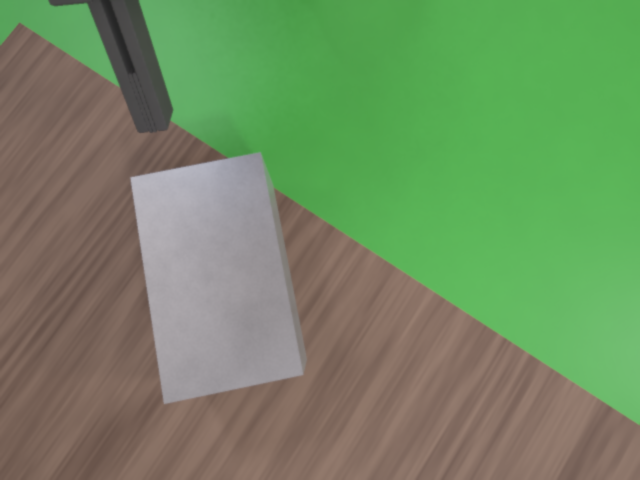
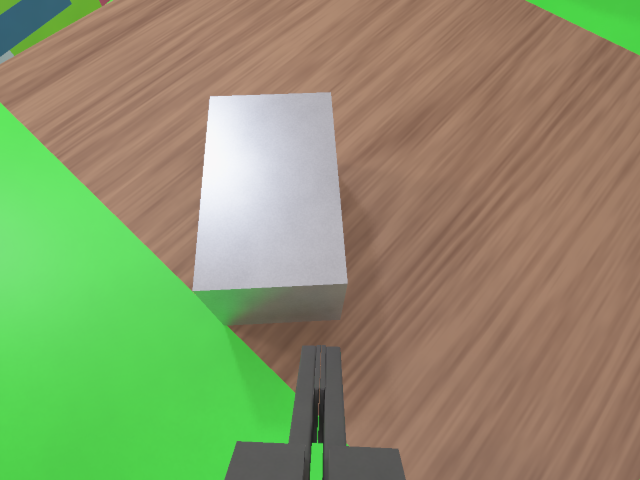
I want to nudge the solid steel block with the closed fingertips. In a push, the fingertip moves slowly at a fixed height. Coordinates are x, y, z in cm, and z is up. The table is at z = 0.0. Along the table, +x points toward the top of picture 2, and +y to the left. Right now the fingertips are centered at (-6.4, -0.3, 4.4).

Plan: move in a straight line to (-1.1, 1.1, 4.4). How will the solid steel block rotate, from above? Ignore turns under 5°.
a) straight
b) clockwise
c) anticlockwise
a

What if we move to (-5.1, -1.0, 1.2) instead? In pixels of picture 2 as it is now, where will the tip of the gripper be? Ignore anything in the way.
(334, 350)

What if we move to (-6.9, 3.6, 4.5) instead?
(214, 380)

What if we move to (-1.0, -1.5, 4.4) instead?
(346, 240)

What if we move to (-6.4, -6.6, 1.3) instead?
(459, 377)
